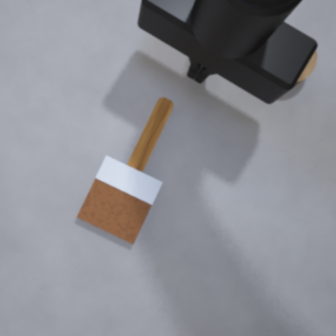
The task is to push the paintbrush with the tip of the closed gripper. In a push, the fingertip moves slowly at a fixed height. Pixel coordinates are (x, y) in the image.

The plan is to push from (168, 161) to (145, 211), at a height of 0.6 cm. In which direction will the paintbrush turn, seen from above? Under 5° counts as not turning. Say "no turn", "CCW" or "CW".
CW
